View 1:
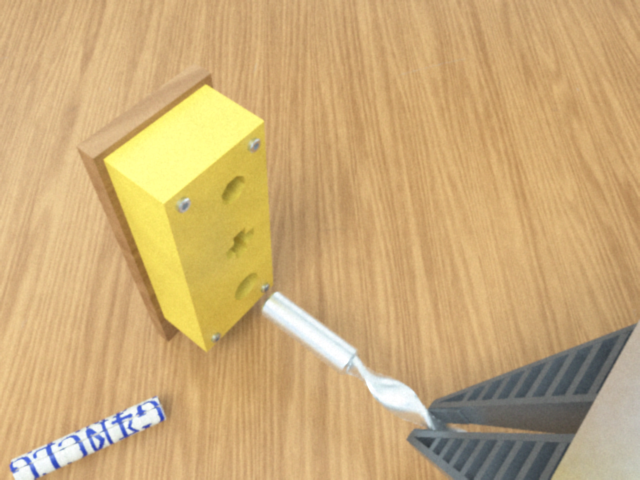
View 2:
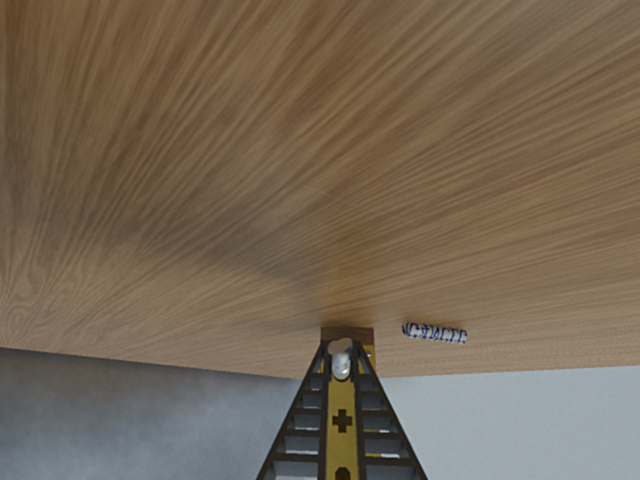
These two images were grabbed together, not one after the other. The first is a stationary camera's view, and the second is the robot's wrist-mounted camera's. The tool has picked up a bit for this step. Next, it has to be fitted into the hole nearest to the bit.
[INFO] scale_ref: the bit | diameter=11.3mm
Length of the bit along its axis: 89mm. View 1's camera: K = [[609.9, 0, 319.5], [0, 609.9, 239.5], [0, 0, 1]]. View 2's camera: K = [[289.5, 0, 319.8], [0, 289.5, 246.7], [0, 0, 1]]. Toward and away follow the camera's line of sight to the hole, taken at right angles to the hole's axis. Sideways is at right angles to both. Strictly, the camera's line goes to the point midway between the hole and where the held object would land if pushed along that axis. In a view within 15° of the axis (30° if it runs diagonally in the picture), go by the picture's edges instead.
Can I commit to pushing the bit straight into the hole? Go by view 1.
Yes. It's lined up and straight, so guide it straight in.
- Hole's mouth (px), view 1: [246, 286]
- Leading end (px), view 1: [269, 302]
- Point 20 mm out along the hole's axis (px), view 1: [285, 315]
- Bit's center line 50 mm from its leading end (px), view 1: [374, 380]
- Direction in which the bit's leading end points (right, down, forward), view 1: [-0.78, -0.53, 0.32]
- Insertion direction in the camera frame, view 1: [-0.78, -0.53, 0.32]
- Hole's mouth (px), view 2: [341, 372]
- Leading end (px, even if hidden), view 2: [340, 370]
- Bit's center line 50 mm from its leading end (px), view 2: [340, 359]
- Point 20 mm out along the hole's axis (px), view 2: [341, 369]
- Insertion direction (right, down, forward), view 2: [0.06, 0.48, 0.87]
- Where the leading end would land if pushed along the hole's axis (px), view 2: [340, 372]
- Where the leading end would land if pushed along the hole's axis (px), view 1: [247, 285]
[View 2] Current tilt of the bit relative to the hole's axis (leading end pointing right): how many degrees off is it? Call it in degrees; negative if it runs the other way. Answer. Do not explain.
0
